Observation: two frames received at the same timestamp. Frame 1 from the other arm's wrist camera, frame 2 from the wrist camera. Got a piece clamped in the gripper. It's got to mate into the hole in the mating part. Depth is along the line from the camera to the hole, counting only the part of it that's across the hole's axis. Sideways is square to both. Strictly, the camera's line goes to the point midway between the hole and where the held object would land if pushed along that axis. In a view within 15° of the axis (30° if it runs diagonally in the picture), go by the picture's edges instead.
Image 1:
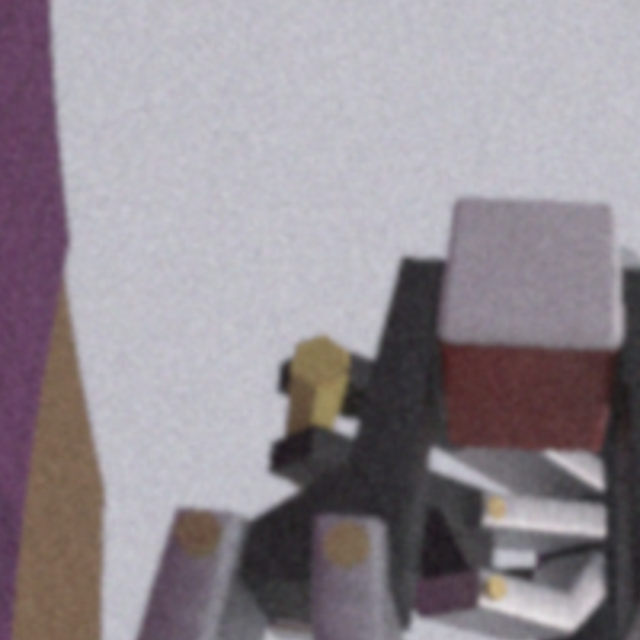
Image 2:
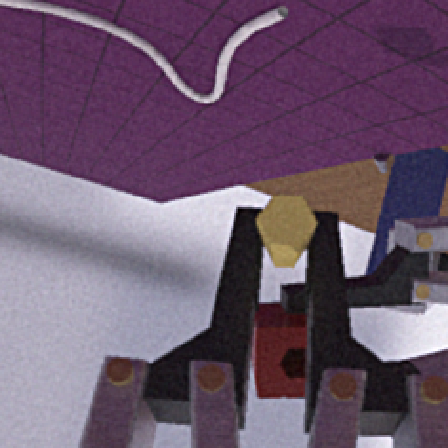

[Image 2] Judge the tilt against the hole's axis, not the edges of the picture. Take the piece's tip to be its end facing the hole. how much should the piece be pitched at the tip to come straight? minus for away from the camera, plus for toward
+17.1°
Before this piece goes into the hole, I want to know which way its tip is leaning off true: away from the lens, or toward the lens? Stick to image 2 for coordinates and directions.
Away from the lens
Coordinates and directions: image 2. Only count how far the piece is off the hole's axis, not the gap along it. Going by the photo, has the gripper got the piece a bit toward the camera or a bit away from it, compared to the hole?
A bit toward the camera, 29.4 mm.
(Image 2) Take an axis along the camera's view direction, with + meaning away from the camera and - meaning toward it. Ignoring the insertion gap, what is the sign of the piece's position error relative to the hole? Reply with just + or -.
-
